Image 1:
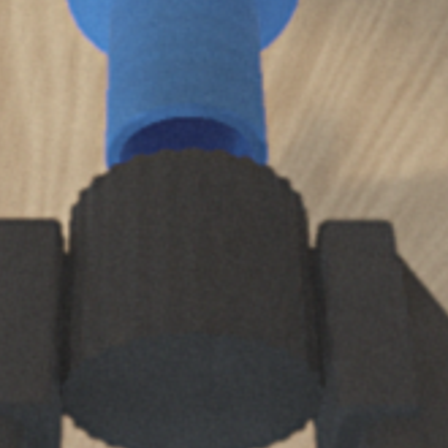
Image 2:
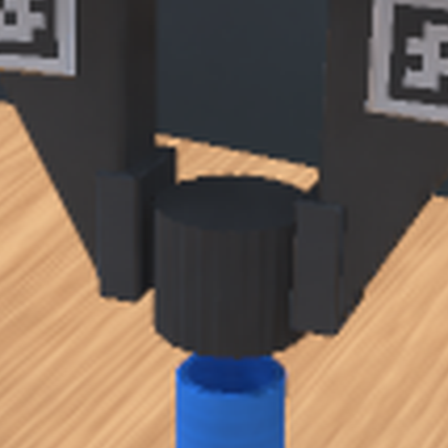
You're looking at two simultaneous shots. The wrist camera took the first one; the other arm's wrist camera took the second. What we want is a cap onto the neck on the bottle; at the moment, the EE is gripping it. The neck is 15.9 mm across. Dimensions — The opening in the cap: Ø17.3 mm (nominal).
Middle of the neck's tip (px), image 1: (186, 161)
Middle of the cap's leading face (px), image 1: (187, 224)
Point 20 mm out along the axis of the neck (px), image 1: (190, 340)
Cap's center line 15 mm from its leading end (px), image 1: (191, 366)
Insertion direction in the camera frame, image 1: [0.01, -0.78, 0.62]
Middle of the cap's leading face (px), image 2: (231, 323)
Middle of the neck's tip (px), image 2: (231, 371)
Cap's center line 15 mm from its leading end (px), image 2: (233, 224)
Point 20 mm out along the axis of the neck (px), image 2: (233, 241)
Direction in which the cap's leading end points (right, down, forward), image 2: [-0.08, 0.87, 0.49]
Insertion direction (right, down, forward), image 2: [-0.08, 0.87, 0.49]
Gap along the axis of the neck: 0.008 m
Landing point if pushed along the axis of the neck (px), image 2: (231, 371)
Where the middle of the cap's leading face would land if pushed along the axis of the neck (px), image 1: (186, 161)

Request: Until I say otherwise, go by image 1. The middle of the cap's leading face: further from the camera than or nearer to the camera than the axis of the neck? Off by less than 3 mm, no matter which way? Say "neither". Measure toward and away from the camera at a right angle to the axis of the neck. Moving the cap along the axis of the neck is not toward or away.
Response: neither

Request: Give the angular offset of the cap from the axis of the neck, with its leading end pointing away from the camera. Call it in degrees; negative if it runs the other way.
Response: 0.0
